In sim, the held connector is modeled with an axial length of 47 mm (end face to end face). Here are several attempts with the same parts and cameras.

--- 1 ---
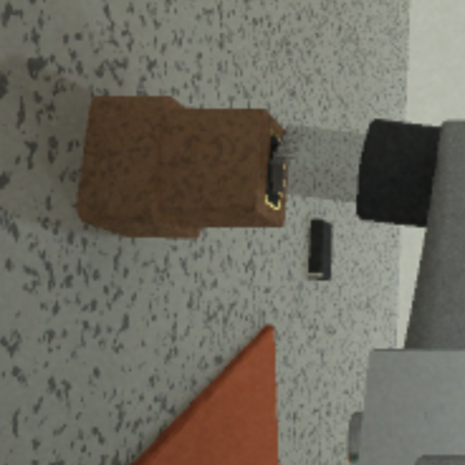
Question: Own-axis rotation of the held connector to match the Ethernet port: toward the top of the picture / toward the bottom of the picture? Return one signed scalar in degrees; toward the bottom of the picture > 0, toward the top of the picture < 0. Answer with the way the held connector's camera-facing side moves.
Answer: 38

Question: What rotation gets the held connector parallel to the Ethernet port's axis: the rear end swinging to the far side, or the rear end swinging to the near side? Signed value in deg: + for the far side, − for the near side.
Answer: -3

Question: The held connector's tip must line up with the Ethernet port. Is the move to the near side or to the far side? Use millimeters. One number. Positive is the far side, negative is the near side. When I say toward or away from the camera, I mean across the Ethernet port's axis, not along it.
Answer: 0

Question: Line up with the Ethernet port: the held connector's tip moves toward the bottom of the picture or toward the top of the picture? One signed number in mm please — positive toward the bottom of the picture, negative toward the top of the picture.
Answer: 2
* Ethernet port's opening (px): (274, 170)

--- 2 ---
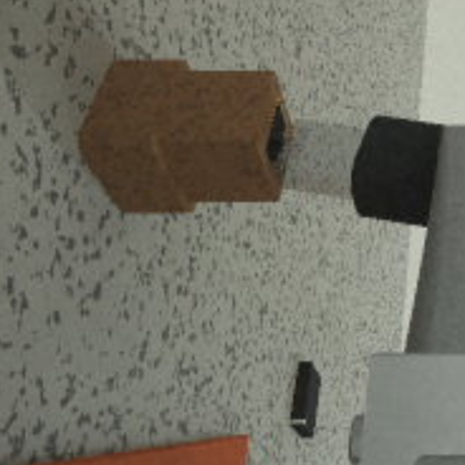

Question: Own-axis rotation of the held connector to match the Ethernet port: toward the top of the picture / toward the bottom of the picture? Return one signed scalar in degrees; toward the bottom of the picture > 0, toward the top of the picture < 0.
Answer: 0

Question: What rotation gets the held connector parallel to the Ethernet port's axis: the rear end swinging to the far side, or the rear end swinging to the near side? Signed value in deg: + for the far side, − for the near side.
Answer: 8

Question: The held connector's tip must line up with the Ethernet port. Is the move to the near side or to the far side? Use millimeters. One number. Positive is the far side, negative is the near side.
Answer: -3

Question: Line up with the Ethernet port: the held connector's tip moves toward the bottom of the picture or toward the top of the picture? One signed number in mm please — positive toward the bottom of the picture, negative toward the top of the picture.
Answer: -3
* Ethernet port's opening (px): (276, 136)

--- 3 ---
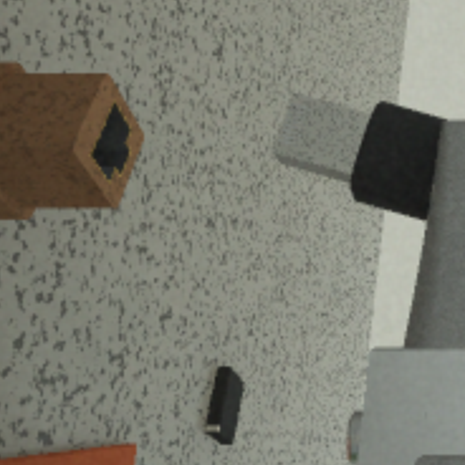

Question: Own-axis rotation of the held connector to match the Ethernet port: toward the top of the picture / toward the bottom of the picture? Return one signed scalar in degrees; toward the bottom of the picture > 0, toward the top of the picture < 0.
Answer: -21

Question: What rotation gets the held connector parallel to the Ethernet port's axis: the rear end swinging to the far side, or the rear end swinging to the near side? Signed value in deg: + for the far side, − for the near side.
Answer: 2

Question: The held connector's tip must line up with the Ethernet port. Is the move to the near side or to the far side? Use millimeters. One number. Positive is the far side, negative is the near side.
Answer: -3

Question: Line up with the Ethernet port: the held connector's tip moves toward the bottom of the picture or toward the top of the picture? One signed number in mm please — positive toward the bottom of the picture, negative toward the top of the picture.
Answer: 2
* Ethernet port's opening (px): (111, 141)

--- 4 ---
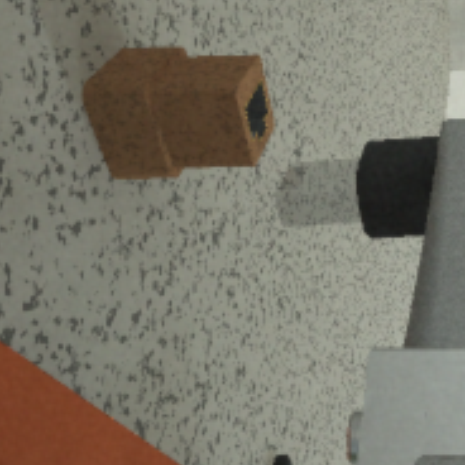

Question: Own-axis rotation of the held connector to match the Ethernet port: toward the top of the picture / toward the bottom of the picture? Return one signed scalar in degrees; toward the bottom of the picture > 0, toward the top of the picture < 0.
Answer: 3

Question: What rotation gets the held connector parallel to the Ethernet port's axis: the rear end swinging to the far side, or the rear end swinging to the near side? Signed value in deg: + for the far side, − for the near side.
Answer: 2

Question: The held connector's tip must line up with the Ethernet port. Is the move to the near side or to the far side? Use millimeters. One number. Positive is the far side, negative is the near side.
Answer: 16

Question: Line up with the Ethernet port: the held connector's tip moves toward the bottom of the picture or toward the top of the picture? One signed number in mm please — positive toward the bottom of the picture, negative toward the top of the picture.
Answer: -16
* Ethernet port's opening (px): (256, 109)

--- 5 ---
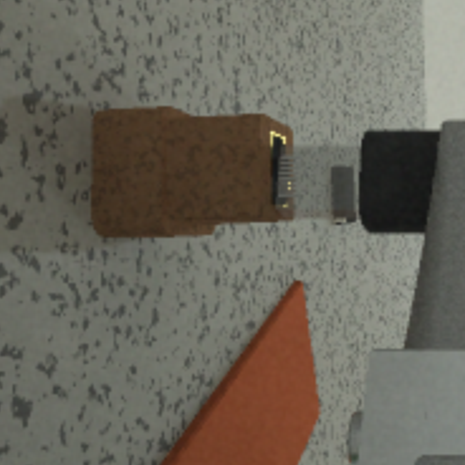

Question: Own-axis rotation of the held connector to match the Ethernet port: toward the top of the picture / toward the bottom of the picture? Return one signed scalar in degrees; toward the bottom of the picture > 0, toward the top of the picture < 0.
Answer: 13

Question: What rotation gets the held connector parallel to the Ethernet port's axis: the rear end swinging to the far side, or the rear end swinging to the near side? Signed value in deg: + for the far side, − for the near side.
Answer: -3

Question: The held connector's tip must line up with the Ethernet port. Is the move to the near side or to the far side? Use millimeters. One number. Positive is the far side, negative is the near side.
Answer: 0

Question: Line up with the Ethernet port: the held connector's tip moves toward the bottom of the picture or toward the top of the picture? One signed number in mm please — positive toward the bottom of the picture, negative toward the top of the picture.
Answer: -2
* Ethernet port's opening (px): (278, 170)

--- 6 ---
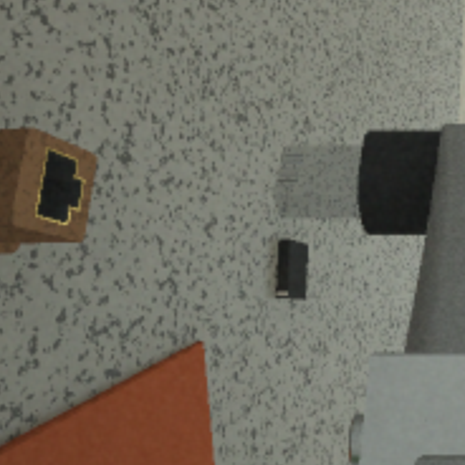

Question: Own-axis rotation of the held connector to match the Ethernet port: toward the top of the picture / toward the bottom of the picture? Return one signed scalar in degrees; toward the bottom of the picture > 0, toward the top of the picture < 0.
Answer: 26

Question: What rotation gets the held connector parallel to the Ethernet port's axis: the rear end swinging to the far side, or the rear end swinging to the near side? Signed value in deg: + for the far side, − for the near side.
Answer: -11

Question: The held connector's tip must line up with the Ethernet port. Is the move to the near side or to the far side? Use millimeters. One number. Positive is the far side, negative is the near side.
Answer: -4

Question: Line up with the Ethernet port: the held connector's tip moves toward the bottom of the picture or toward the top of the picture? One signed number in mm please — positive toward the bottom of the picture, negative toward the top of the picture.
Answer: -1
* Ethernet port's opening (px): (57, 186)

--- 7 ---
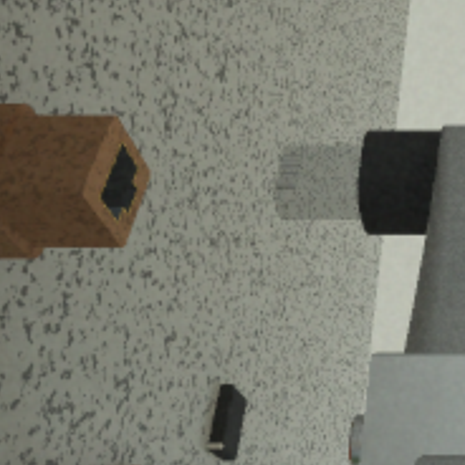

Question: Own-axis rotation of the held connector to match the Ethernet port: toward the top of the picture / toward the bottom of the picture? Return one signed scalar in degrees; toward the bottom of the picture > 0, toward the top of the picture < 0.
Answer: 0

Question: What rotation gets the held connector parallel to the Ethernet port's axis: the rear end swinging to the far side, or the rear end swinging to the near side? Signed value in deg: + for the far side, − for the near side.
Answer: 0

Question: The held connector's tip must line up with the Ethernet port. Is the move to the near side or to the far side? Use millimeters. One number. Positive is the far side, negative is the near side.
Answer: 0

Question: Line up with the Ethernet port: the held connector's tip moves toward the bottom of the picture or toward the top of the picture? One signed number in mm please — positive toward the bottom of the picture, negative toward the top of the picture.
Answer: 0
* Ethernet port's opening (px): (119, 182)
